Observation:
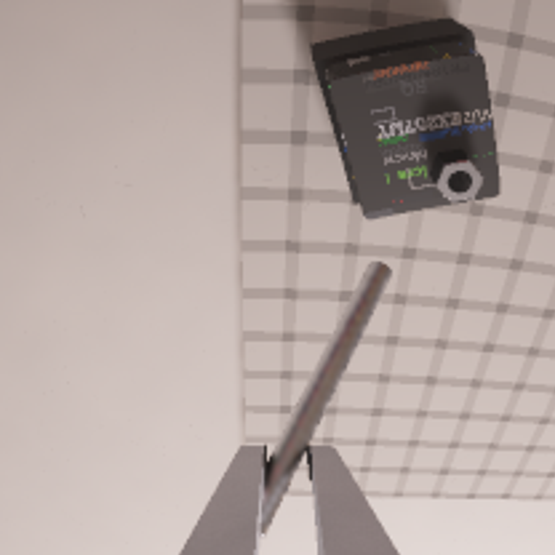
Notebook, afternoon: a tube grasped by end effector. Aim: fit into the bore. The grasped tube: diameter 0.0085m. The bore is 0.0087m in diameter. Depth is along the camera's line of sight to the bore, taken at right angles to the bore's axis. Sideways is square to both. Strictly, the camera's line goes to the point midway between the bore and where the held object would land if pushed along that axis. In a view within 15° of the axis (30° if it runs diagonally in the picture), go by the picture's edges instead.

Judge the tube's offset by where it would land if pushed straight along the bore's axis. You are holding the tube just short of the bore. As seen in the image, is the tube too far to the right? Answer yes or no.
No
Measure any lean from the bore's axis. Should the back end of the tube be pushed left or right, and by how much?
Right, 32°
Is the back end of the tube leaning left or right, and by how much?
Left, 32°
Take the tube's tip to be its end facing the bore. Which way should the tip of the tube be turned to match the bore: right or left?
Left
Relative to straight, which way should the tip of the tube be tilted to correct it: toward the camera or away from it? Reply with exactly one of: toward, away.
away
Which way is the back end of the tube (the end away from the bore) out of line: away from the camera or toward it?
Away from the camera
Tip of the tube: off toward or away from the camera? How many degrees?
Toward, 9°
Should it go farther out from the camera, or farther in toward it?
Farther in toward the camera, 10.0 mm.
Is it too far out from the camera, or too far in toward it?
Too far out from the camera, 10.0 mm.
